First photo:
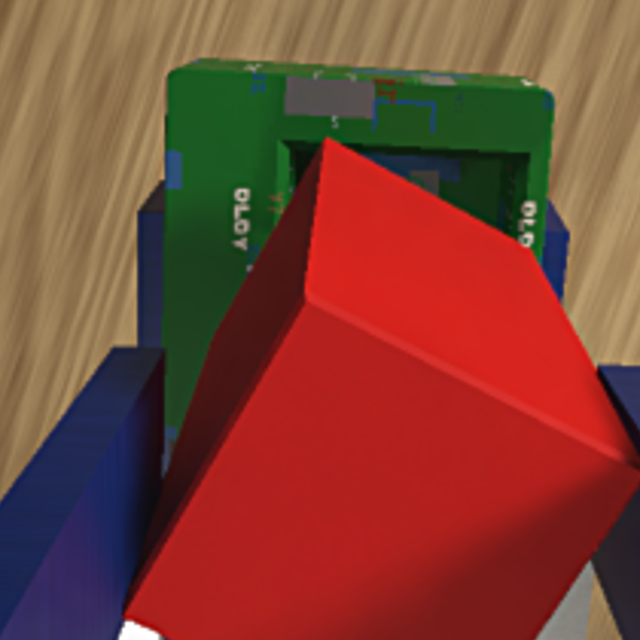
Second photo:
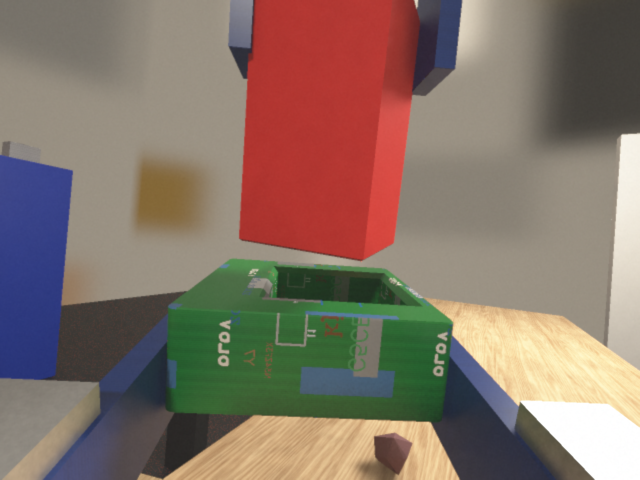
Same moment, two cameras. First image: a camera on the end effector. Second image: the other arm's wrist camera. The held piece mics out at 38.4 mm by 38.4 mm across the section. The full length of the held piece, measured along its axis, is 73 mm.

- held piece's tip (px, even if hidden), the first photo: [371, 290]
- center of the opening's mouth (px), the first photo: [398, 268]
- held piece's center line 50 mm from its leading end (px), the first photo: [378, 433]
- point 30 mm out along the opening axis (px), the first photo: [404, 322]
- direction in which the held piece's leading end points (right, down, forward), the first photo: [-0.07, -0.24, 0.97]
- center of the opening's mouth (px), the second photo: [334, 282]
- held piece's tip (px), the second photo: [323, 242]
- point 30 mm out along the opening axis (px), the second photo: [341, 191]
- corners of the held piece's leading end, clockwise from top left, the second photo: [241, 240], [298, 230], [391, 244], [361, 261]
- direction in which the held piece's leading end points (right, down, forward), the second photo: [-0.09, 0.98, 0.15]
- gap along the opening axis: 13.1 mm
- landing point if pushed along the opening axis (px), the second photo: [320, 281]
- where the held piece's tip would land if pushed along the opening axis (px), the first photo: [371, 269]
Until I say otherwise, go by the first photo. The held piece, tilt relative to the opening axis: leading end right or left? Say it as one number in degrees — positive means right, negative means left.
0
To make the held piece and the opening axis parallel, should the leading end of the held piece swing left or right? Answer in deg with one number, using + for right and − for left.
0
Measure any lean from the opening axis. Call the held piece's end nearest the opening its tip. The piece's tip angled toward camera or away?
toward
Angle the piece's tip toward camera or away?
away
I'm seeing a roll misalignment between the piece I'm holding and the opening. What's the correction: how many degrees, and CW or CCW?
26° CCW
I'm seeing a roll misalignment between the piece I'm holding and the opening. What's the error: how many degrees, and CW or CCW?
26° CW
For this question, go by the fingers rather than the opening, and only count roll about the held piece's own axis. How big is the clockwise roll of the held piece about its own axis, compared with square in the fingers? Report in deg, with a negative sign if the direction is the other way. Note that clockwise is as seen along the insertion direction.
26
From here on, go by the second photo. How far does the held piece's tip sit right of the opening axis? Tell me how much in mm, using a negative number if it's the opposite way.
-4.7
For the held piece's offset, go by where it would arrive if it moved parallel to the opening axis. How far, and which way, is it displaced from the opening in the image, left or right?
4.7 mm left
